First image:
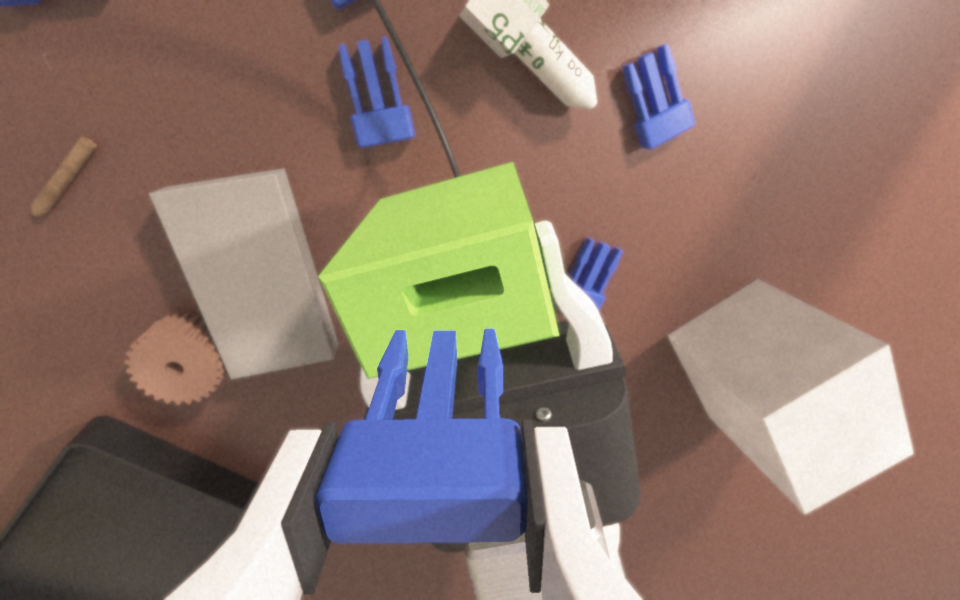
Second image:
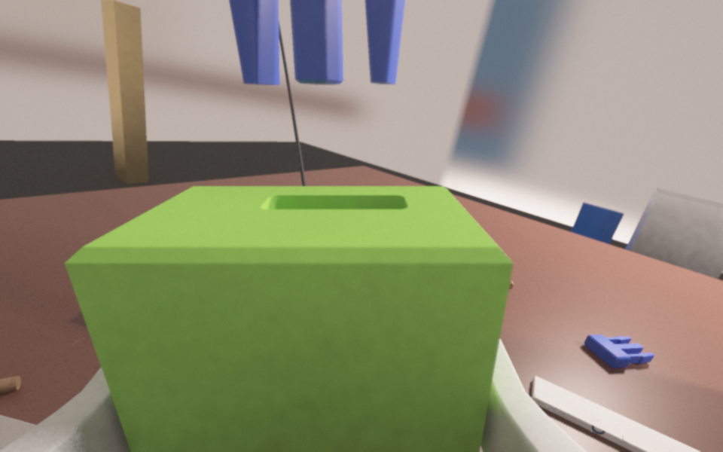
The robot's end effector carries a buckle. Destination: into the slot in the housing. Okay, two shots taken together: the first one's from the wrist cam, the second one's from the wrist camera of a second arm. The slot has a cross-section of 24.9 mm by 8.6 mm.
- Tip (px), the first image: [445, 344]
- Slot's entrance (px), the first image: [453, 291]
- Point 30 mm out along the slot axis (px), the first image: [444, 359]
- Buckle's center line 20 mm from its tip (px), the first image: [437, 405]
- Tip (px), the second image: [320, 84]
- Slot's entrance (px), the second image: [335, 201]
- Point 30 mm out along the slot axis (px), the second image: [330, 2]
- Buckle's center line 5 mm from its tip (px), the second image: [319, 45]
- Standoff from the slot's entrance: 19.1 mm
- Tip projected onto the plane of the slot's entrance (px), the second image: [325, 207]
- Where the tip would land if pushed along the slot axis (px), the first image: [451, 303]
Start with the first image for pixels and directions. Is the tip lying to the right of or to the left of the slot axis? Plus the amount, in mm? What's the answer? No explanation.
0.1 mm left
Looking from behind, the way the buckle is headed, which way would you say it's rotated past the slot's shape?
Clockwise.
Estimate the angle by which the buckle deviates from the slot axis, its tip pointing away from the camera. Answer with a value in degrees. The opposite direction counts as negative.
0
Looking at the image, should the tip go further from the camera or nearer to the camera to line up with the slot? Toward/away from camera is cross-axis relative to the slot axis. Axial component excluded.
Nearer
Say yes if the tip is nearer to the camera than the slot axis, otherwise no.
No
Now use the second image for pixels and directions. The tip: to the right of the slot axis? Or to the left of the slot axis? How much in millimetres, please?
1.8 mm left
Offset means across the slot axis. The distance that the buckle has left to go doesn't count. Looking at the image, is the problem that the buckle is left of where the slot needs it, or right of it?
It's left of it.
